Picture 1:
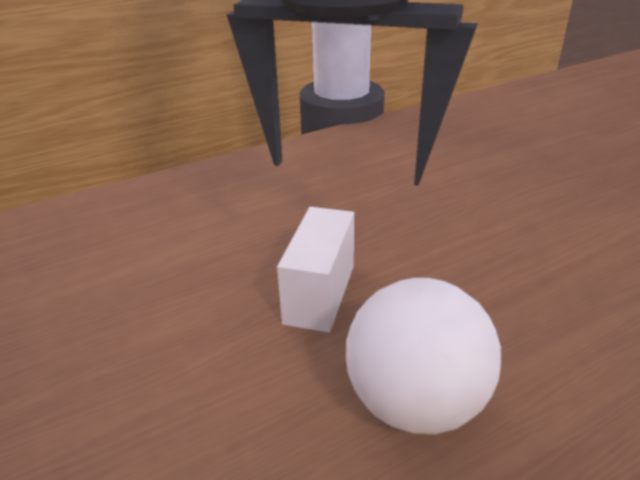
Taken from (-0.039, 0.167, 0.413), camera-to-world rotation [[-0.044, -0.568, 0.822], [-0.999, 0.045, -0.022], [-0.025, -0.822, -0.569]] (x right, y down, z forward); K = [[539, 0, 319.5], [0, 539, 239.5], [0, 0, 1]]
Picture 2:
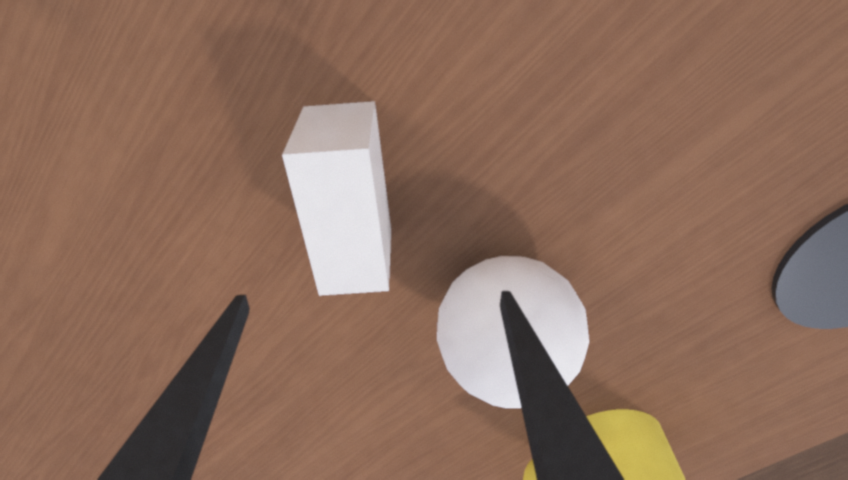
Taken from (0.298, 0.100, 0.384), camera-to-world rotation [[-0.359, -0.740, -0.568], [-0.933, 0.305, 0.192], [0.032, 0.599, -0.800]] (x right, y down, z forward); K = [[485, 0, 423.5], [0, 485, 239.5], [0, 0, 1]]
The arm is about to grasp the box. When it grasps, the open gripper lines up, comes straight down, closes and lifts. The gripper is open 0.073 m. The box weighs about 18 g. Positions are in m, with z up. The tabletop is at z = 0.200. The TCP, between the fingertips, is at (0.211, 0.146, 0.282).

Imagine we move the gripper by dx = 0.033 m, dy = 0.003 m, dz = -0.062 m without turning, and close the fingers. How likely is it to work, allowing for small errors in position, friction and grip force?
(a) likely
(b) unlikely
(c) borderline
c

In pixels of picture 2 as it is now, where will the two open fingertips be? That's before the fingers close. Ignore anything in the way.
(233, 118) and (440, 117)

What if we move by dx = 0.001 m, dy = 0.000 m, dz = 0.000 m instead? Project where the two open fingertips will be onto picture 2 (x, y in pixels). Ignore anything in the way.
(246, 299) and (499, 295)

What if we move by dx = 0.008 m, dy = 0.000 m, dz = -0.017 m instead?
(247, 244) and (484, 242)

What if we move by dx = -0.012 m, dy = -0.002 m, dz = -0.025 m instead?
(291, 272) and (504, 269)

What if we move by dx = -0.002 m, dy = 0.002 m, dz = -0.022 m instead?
(264, 259) and (486, 257)

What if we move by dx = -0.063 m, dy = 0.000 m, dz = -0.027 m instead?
(353, 358) and (531, 354)

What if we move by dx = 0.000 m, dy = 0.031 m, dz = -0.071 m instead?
(227, 203) and (402, 202)

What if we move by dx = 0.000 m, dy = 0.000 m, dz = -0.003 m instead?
(250, 293) and (498, 289)

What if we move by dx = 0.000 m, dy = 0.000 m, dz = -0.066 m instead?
(292, 183) and (475, 182)
